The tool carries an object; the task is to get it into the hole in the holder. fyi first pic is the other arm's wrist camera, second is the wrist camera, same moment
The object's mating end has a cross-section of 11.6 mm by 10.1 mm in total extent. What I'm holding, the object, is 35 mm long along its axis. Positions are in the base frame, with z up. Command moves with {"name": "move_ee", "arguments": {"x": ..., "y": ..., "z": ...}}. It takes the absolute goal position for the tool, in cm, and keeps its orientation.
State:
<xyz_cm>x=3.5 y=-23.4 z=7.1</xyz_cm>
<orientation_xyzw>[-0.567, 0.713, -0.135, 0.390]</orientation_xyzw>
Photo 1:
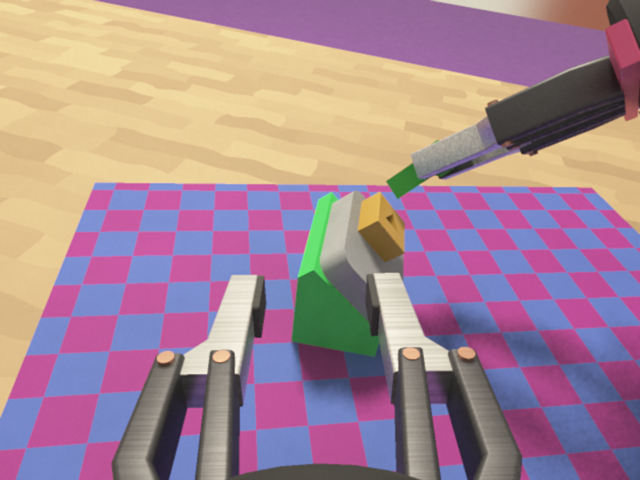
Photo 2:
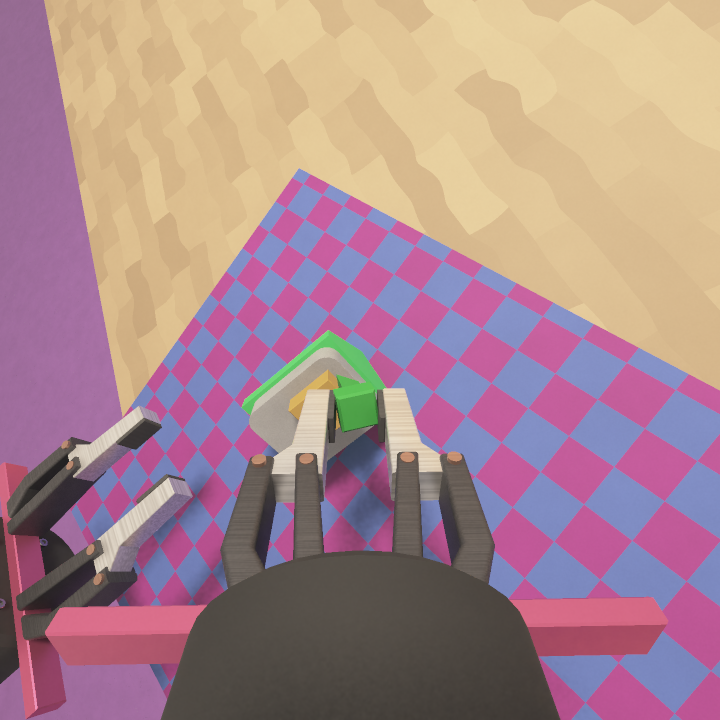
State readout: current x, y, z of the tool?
x=3.5 y=-23.4 z=7.1
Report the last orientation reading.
[-0.567, 0.713, -0.135, 0.390]
